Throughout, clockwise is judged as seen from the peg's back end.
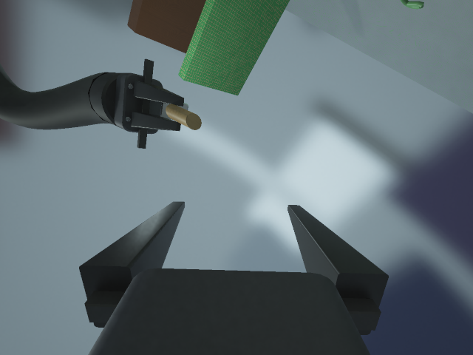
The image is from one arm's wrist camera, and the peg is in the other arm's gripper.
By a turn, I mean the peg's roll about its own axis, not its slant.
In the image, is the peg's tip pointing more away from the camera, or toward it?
toward

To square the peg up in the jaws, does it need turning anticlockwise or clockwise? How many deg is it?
26 degrees clockwise

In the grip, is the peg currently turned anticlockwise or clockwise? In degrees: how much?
26 degrees anticlockwise
